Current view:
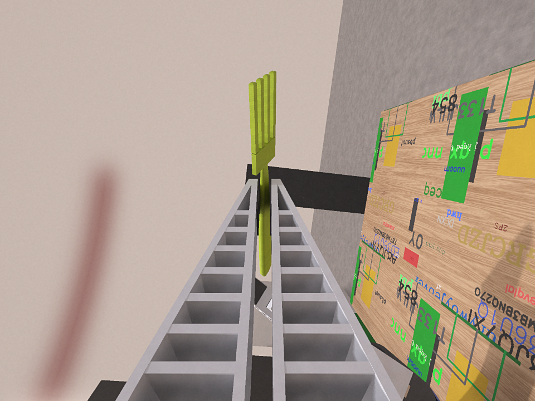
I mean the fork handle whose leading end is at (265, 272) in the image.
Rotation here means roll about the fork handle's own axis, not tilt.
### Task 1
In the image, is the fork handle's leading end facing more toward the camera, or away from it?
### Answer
away

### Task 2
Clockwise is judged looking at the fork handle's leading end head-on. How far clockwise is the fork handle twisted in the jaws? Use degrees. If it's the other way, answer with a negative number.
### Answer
-27
